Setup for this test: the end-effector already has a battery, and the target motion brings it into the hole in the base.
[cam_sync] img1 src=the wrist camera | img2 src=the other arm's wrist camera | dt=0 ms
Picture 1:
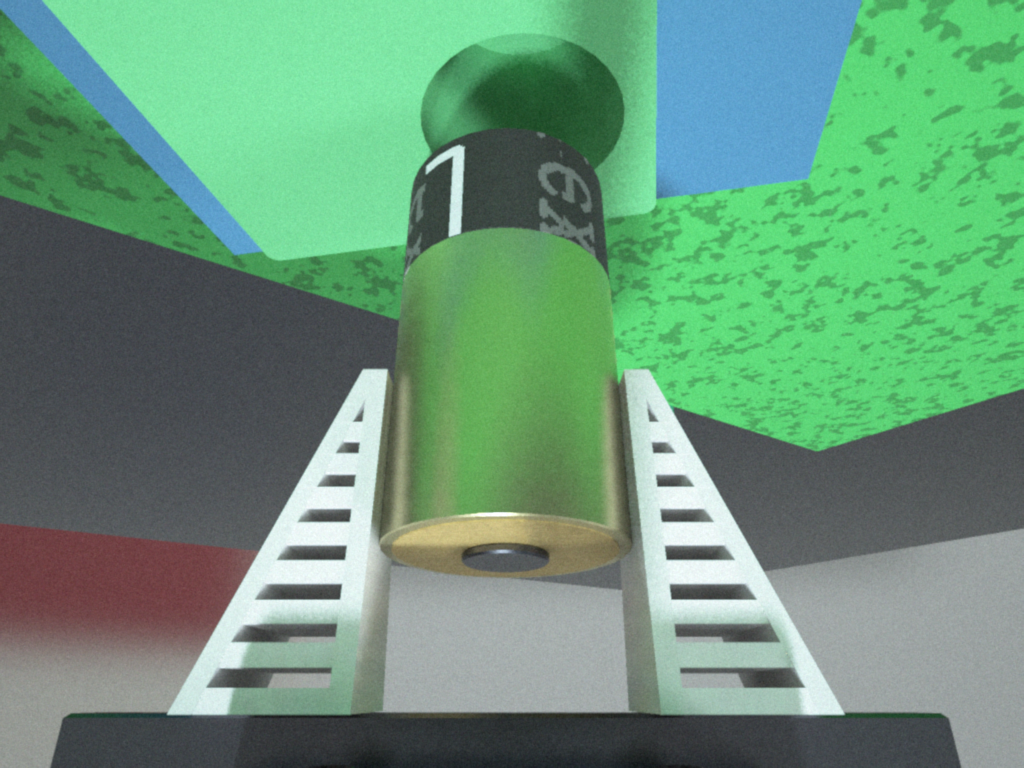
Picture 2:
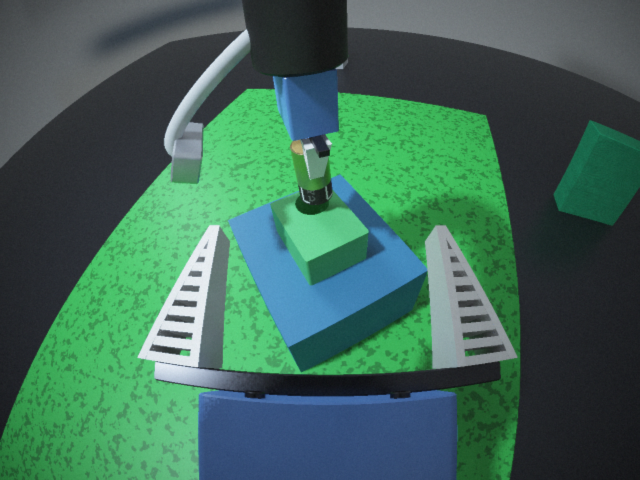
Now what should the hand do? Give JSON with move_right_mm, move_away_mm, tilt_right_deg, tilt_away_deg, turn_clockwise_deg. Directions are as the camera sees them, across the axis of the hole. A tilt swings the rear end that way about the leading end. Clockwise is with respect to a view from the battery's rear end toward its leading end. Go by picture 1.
{"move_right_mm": 2.9, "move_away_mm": -4.8, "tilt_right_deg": 0, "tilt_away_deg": 3, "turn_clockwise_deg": 0}
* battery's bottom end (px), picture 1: [506, 203]
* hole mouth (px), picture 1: [522, 125]
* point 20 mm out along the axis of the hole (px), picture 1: [523, 215]
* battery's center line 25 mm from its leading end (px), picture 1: [506, 323]
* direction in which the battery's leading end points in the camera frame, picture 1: [0.00, -0.88, 0.47]
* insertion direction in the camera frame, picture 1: [0.00, -0.91, 0.42]
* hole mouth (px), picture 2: [312, 202]
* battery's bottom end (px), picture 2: [316, 193]
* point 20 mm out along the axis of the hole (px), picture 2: [310, 188]
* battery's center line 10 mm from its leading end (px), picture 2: [315, 186]
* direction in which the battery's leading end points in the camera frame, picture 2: [0.09, 0.63, 0.77]
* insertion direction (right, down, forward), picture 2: [0.04, 0.64, 0.76]
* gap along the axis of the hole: 13.4 mm
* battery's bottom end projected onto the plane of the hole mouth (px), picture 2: [317, 203]
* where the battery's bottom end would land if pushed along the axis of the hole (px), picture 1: [506, 145]

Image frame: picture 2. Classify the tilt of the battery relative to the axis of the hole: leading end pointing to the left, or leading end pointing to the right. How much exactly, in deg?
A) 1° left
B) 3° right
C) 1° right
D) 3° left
B
